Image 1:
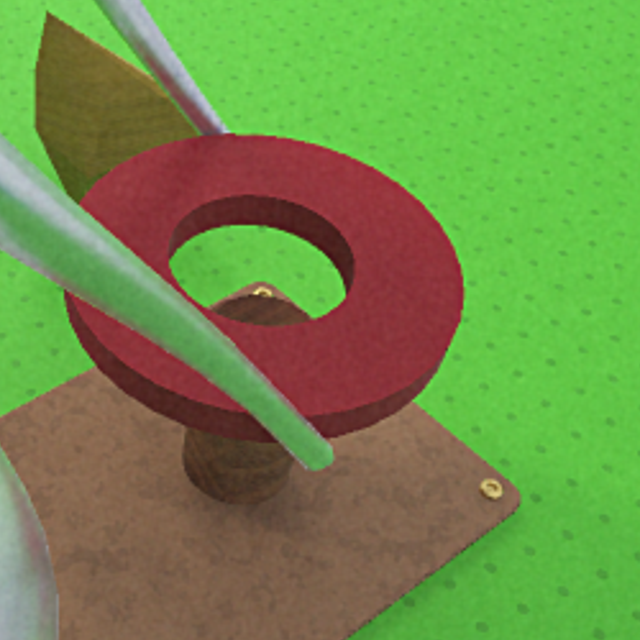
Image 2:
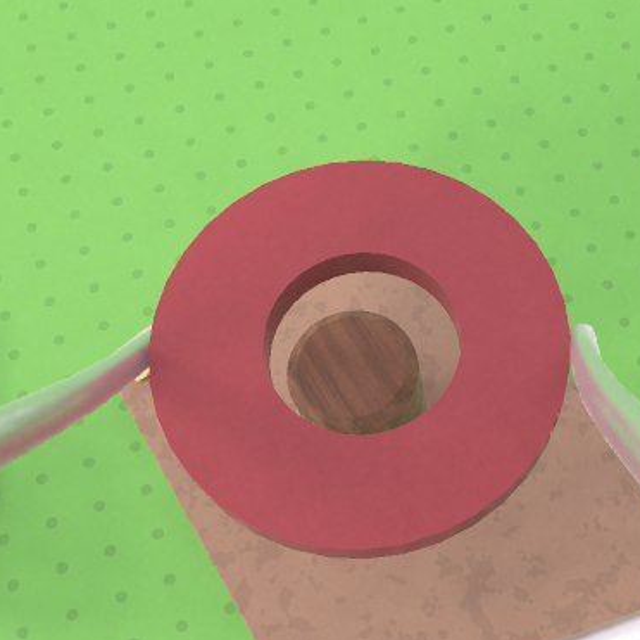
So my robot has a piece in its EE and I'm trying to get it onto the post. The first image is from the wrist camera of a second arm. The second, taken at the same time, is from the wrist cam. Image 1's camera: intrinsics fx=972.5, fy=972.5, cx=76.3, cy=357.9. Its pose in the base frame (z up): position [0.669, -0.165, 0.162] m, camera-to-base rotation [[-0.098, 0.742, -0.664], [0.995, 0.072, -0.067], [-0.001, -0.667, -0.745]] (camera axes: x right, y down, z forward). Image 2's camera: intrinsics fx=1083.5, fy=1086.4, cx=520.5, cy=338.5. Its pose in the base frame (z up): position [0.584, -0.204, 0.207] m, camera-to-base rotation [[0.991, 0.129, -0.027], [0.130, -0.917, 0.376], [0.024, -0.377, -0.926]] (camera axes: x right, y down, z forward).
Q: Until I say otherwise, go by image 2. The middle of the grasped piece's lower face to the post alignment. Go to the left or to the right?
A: Left
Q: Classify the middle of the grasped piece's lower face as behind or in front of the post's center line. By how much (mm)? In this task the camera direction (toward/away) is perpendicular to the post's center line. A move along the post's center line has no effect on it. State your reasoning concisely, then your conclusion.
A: Image 2: lower end at (365, 357), post at (351, 366)
Image 1: lower end at (254, 286), post at (262, 330)
Let g be the gap along the axis, d the offset away from image 2's camera, and s the offset to the right in image 2
s ≈ 2.5 mm
In image 2 it looks 0.6 mm out along the axis: 0.37 g + 0.93 d - 0.02 s = 0.6
In image 1 it looks 6.6 mm out along the axis: 0.7 g + 0.43 d - 0.57 s = 6.6
Solving: g = 14.6 mm, d = -5.1 mm
So: In front, 5.1 mm
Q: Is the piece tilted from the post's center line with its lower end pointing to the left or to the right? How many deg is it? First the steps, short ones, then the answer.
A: Lower end at (365, 357)
10 mm back along its center line: (360, 330)
If it were straight, that would be at (358, 331)
The difference has a component of 2.8 px to the right
At about 7.21 px/mm, that's 2.8 / 7.21 = 0.4 mm
Its upper end leans asin(0.4 / 10) = 2° that way, so its lower end points to the left
So: Left, 2°
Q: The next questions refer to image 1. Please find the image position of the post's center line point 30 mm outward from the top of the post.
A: (291, 190)
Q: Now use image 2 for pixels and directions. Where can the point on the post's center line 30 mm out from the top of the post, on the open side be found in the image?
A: (324, 288)
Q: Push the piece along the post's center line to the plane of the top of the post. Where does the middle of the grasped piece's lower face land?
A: (375, 390)
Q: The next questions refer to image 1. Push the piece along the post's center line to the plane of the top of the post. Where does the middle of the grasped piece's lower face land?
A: (242, 349)
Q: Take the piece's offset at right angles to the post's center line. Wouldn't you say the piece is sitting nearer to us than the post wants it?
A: Yes
